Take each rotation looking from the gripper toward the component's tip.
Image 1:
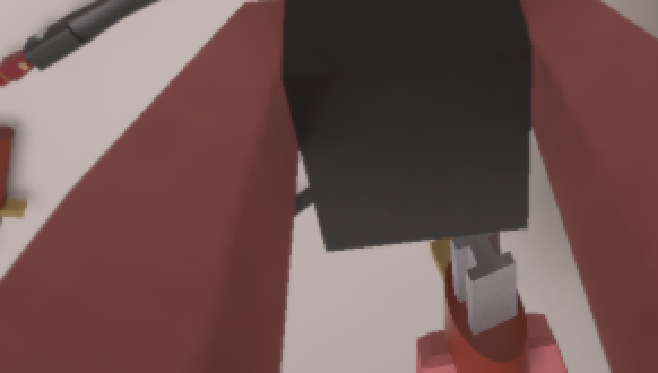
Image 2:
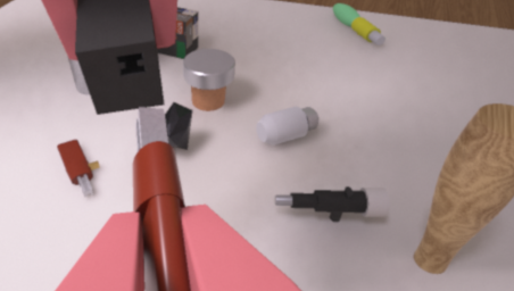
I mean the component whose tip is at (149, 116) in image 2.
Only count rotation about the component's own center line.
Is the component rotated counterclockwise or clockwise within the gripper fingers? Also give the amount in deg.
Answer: Clockwise, 13.2 degrees
